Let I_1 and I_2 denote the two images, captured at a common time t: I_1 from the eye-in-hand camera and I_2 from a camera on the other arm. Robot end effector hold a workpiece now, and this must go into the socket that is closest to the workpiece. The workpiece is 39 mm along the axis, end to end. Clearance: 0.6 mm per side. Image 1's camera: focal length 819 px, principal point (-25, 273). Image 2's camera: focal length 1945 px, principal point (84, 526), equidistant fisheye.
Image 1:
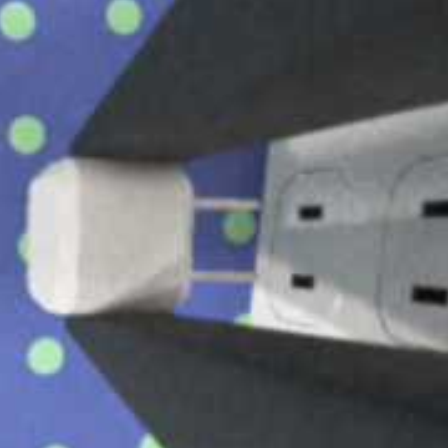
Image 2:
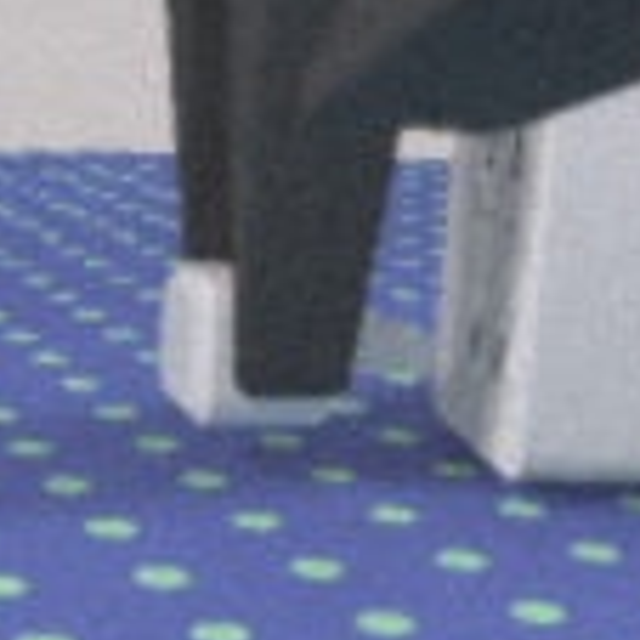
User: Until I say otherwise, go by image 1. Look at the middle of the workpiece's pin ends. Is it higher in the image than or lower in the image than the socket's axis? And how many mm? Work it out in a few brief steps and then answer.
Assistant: Tip at (250, 241), socket at (306, 247)
Gap along the axis ≈ 11.3 mm
Pushed straight in, it lands at (306, 247)
Its miss has a component of 0.0 px toward the bottom of the picture
Scale that way ≈ 5.48 px/mm
Offset = 0.0 / 5.48 = 0.0 mm
Final answer: 0.0 mm

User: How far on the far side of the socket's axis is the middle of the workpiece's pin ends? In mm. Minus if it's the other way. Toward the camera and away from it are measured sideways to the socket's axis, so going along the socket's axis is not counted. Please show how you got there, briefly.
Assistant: Image 1: tip at (250, 241), socket at (306, 247)
Image 2: tip at (419, 347), socket at (487, 349)
Let g be the gap along the axis, d the offset away from image 1's camera, and s the offset downward in image 1
s ≈ 0.0 mm
In image 1 it looks 9.4 mm out along the axis: 0.83 g + 0.55 d = 9.4
In image 2 it looks 0.0 mm across the axis (down is positive): 0.97 d + 0.24 s = 0.0
Solving: g = 11.3 mm, d = 0.0 mm
Final answer: 0.0

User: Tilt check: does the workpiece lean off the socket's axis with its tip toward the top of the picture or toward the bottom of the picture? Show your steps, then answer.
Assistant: Tip at (250, 241)
30 mm back along its center line: (92, 237)
If it were straight, that would be at (93, 224)
The difference has a component of 13.6 px toward the bottom of the picture
At about 5.79 px/mm, that's 13.6 / 5.79 = 2.3 mm
Its rear end leans asin(2.3 / 30) = 4° that way, so its tip points toward the top of the picture
Final answer: Up

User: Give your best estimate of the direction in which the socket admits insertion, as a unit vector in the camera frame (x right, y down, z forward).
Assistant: [0.98, 0.09, 0.20]

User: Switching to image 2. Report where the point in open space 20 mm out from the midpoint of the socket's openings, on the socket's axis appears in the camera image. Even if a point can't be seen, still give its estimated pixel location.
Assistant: (365, 345)

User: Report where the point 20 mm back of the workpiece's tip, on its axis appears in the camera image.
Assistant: (297, 344)

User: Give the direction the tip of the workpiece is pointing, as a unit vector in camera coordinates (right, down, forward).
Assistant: [0.98, -0.01, 0.18]

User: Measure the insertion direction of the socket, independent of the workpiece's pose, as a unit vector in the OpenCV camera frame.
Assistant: [0.99, 0.01, 0.11]

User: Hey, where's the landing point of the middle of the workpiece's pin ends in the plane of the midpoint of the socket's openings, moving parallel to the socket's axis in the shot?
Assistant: (487, 349)
